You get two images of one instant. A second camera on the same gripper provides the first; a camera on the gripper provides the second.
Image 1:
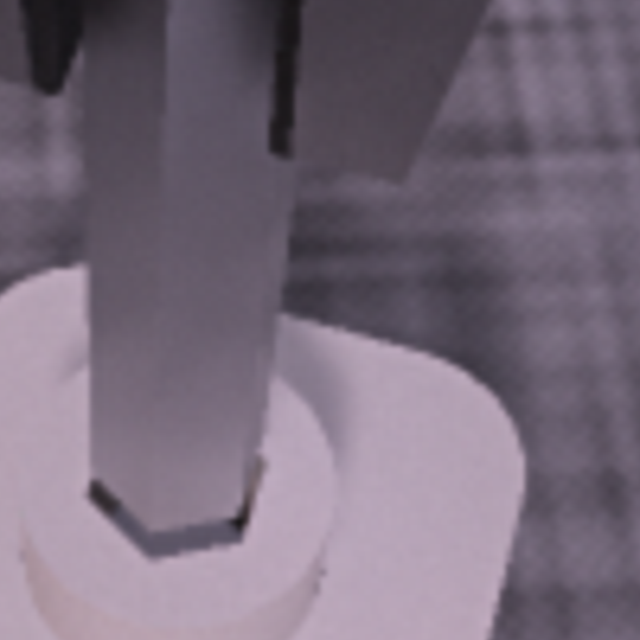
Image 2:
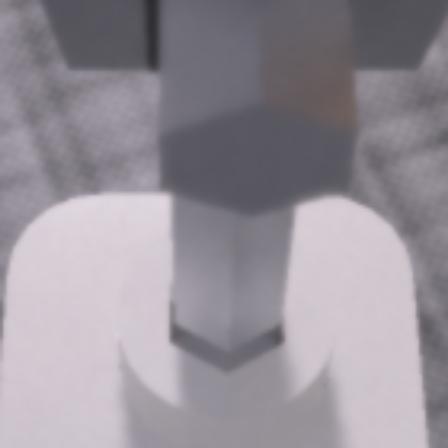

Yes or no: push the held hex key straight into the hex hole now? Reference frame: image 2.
Yes. It's lined up and straight, so guide it straight in.
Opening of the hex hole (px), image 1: [177, 479]
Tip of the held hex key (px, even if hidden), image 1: [177, 461]
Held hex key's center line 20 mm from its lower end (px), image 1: [188, 256]
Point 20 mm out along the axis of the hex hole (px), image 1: [187, 282]
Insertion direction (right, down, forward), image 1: [0.00, 0.54, 0.84]
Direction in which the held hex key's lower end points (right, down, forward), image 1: [0.00, 0.54, 0.84]
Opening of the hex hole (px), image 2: [226, 312]
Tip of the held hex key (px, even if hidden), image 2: [227, 298]
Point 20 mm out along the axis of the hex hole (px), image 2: [233, 182]
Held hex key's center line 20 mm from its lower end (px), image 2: [233, 163]
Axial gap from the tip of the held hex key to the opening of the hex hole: 2 mm
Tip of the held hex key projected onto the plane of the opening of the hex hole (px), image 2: [226, 311]
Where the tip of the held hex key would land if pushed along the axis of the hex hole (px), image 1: [176, 481]
